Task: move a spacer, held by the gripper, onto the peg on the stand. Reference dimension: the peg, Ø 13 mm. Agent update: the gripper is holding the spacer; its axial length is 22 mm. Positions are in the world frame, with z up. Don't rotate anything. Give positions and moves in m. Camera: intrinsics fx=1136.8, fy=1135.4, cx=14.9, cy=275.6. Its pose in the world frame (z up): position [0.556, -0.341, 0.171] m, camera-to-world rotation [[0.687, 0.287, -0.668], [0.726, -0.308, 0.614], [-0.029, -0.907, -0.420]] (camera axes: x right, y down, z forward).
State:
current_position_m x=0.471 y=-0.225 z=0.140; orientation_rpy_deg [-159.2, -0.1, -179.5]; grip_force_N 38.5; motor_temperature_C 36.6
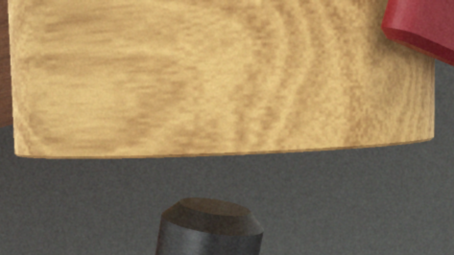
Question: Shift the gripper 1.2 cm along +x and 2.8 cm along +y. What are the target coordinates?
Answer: x=0.483 y=-0.197 z=0.140
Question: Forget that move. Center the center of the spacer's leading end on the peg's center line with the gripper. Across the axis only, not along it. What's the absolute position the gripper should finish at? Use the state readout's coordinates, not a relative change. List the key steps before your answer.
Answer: Now at x=0.471 y=-0.225 z=0.140
Move by x=0.001 y=0.001 z=0.000
x: 0.471 + 0.001 = 0.472
y: -0.225 + 0.001 = -0.224
z: 0.140 + 0.000 = 0.140
Answer: x=0.472 y=-0.224 z=0.140
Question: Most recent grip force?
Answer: 38.5 N
